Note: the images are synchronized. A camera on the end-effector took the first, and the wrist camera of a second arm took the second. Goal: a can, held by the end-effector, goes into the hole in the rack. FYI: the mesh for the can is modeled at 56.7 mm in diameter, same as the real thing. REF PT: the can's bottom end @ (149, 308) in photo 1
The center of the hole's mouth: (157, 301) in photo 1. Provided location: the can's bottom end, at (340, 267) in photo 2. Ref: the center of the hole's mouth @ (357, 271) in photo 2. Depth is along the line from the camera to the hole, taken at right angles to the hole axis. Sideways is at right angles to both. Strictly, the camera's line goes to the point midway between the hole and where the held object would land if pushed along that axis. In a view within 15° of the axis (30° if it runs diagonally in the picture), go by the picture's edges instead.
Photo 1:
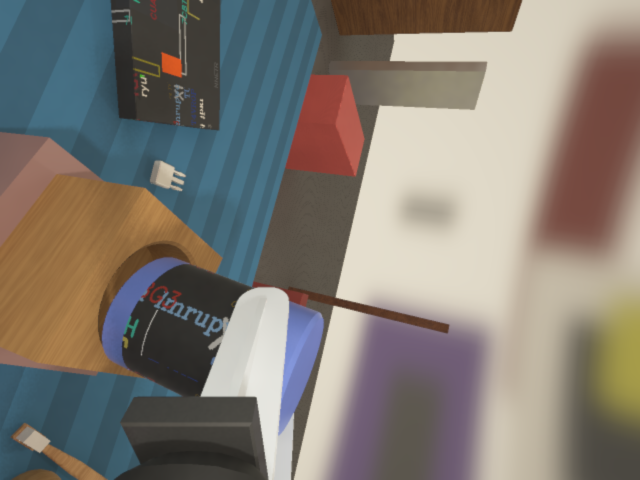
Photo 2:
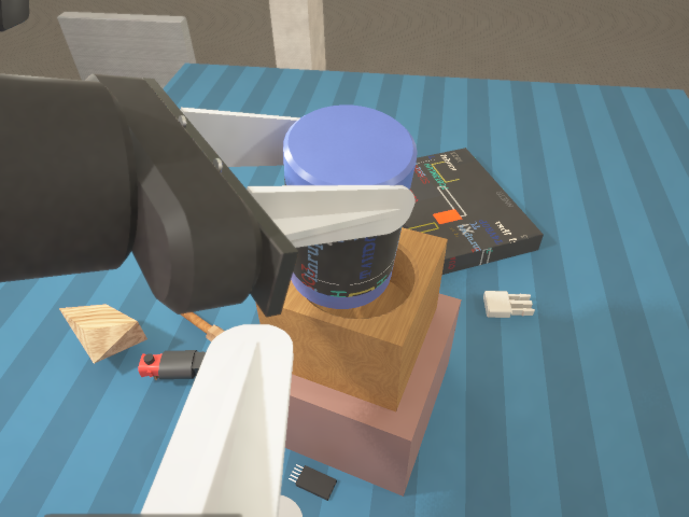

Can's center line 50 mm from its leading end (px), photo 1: (233, 344)
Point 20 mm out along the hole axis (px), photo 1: (186, 309)
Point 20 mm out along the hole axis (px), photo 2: (357, 245)
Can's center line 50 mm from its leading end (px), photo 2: (345, 203)
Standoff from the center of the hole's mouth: 0.005 m
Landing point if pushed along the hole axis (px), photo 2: (340, 274)
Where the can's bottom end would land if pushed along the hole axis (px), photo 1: (141, 306)
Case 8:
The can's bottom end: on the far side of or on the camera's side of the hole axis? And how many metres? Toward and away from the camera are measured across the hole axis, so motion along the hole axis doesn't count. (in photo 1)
Camera's side, 0.009 m
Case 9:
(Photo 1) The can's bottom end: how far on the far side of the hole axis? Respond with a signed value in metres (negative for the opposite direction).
-0.009
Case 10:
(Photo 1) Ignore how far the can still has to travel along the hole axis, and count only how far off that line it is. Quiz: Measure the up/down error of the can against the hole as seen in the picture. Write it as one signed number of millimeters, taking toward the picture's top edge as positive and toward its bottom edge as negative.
-5 mm
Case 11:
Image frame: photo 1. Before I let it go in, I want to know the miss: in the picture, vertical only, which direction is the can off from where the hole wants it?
Down
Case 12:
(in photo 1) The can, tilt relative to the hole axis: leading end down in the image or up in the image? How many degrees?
Up, 5°
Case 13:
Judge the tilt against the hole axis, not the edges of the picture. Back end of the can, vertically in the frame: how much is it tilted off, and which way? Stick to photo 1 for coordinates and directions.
5°, down
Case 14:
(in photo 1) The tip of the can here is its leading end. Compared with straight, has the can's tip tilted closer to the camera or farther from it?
Closer to the camera.
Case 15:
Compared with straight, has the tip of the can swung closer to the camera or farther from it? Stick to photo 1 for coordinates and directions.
closer
